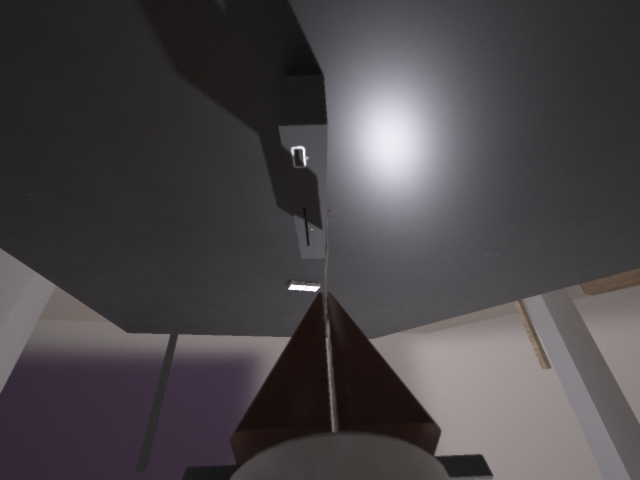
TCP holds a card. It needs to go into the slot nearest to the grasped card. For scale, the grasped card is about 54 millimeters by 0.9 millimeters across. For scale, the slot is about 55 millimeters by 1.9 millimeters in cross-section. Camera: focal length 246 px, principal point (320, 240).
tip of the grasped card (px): (327, 227)
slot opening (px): (306, 229)
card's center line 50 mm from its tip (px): (325, 299)
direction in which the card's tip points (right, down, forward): [0.05, -0.93, 0.36]
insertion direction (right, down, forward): [-0.03, -0.87, 0.49]
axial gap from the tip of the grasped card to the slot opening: 11.2 mm
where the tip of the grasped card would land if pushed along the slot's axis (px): (327, 214)
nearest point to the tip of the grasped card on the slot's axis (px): (306, 241)

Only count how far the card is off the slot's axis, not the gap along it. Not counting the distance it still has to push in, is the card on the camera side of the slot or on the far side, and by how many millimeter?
On the camera side, 19.7 mm.

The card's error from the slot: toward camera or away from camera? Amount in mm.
Toward camera, 19.7 mm.

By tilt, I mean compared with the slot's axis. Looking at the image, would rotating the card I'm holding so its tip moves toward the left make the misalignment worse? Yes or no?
No

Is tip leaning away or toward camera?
toward

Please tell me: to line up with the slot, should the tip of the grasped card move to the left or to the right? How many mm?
left, 16.0 mm

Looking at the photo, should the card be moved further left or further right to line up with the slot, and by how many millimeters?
Further left, 16.0 mm
